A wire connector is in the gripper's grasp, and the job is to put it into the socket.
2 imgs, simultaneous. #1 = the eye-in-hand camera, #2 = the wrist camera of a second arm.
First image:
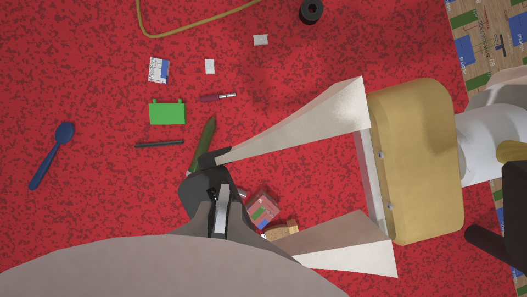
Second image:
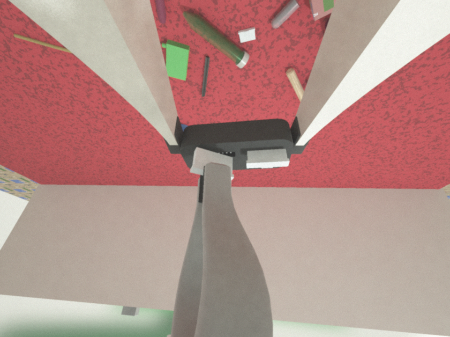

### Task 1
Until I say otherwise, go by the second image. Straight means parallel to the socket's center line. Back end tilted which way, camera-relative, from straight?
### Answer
Toward the camera.

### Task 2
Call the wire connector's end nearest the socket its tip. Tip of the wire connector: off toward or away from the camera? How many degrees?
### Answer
Away, 3°

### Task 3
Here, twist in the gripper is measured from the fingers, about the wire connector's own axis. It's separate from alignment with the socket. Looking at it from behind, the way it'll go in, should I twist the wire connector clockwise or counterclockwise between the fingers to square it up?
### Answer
counterclockwise

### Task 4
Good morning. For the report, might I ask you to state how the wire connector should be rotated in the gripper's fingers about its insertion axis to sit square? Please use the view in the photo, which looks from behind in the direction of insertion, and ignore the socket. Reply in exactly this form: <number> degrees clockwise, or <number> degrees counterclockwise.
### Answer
5 degrees counterclockwise

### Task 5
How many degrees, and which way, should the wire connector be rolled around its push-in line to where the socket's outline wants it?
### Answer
31° counterclockwise.

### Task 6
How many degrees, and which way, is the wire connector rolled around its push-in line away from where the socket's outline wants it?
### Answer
31° clockwise.

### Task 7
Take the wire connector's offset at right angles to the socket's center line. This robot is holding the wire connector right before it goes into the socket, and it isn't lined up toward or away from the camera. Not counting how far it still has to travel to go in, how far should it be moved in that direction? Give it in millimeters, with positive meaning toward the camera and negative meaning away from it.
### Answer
-4.0 mm

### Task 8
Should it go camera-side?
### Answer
No.

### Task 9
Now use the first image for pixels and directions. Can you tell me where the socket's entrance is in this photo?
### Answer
(217, 204)

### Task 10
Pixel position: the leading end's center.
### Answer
(223, 201)

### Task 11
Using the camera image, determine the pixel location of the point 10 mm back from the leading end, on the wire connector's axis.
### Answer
(222, 208)

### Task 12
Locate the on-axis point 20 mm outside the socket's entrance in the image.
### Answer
(213, 220)

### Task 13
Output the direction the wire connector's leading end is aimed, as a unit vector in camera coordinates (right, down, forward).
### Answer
[-0.14, -0.15, 0.98]

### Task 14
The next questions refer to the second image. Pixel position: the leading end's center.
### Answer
(213, 154)

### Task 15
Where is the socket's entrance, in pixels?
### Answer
(216, 155)

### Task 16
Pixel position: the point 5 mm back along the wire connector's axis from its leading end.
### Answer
(213, 161)

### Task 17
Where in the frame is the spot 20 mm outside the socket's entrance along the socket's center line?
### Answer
(215, 183)

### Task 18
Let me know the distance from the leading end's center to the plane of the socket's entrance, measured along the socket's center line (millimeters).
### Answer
2.2

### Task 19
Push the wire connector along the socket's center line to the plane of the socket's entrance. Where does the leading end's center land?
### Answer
(213, 151)

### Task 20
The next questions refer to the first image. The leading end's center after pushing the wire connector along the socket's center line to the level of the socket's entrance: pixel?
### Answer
(223, 200)
